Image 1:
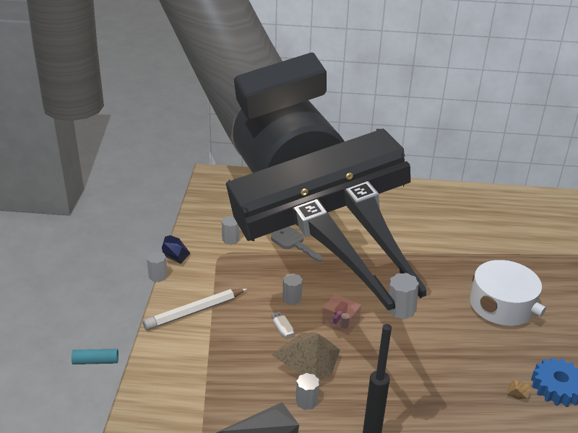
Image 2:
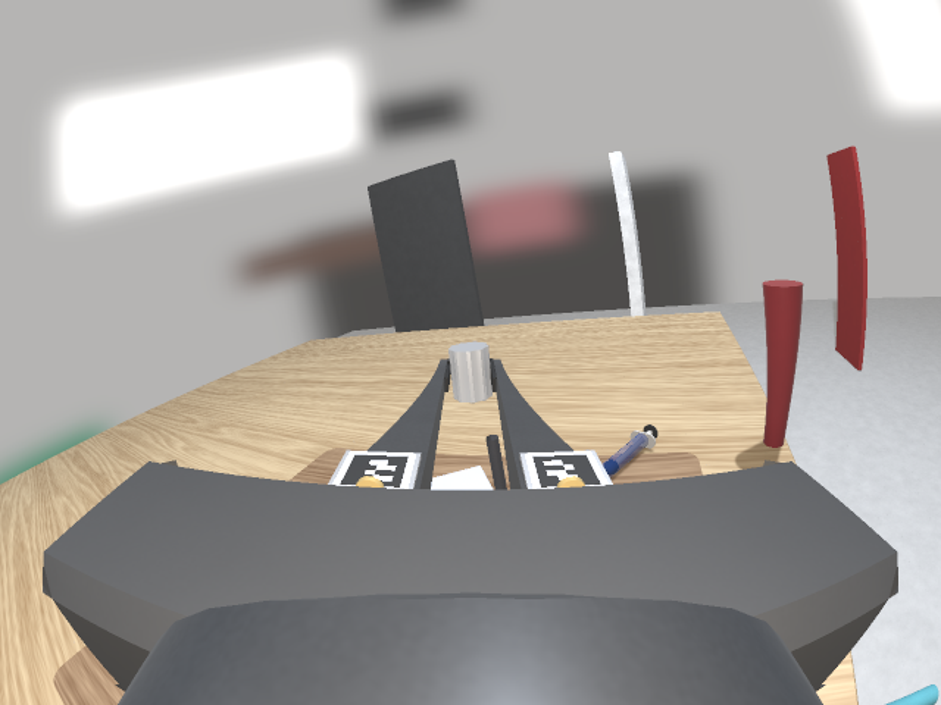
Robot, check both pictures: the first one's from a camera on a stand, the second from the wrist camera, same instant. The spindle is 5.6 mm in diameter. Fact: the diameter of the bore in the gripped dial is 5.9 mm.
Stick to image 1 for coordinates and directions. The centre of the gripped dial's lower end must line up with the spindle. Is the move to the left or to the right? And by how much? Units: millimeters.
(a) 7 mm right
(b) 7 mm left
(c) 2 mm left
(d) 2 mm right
b
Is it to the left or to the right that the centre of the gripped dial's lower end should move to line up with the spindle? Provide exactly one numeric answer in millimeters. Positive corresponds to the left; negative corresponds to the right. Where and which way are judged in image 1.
7
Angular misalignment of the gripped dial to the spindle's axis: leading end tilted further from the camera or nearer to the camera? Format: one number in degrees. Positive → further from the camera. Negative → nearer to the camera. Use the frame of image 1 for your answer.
3
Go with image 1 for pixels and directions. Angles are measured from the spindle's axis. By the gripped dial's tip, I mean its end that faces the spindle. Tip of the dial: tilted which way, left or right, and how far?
4° to the right
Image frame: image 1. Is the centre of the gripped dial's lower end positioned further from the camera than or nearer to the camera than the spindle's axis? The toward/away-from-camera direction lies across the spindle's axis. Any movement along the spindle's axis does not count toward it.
Nearer
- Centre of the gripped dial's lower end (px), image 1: (402, 309)
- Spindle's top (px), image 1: (387, 327)
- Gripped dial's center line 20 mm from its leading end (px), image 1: (403, 284)
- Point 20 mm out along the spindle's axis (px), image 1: (390, 302)
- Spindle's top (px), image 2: (491, 437)
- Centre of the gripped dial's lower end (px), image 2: (473, 396)
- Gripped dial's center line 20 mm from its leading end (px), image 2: (468, 351)
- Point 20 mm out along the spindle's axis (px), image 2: (484, 394)
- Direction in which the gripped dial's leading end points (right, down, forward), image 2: [0.09, 0.96, 0.25]
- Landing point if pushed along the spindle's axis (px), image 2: (480, 433)
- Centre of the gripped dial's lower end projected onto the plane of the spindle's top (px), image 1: (398, 331)
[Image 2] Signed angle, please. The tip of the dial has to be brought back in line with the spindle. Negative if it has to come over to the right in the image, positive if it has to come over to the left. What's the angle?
-5°
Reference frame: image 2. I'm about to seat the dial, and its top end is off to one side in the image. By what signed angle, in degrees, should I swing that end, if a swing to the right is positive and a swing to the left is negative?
-5°
